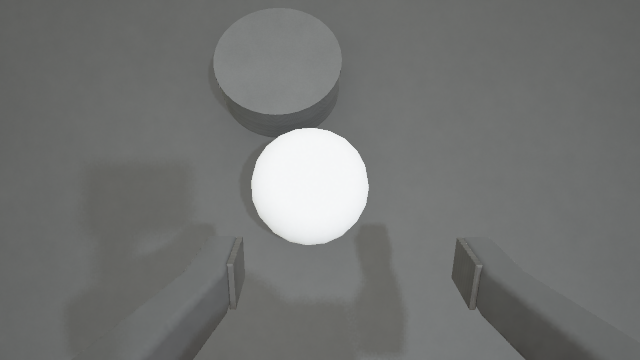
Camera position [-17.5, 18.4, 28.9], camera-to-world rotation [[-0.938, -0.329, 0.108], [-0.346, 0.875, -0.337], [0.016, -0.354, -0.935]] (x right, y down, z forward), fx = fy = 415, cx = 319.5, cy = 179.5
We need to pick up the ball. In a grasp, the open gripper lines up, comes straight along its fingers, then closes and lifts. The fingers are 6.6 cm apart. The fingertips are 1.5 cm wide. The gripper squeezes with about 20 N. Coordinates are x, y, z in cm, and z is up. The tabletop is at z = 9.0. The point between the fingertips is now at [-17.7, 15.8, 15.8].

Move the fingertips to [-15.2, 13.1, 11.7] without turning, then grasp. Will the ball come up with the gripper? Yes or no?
Yes

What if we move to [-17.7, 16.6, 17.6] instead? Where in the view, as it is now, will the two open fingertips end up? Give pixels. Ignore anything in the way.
[221, 272] and [467, 273]

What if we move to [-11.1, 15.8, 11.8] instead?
[115, 219] and [272, 220]

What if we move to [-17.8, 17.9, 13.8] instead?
[230, 325] and [423, 325]
